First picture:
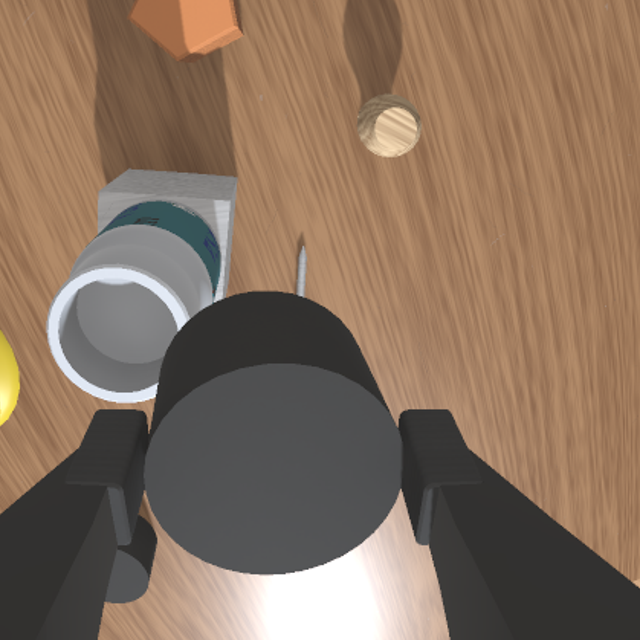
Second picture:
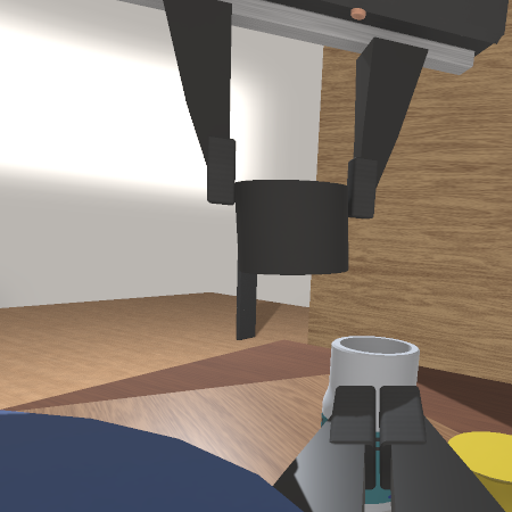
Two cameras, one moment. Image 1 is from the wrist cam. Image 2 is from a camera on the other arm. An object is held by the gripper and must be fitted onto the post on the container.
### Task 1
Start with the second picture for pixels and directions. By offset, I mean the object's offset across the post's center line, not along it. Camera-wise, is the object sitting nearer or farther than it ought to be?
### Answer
nearer

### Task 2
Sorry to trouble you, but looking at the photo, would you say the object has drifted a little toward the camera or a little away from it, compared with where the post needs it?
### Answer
toward

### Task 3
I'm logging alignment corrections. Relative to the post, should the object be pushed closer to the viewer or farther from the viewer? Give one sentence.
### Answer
It should be pushed farther from the viewer.

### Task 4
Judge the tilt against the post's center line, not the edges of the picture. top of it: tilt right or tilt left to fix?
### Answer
right

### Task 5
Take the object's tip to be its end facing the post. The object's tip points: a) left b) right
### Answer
b

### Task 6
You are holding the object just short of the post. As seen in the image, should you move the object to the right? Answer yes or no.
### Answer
Yes

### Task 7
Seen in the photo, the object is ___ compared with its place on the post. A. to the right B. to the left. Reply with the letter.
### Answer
B
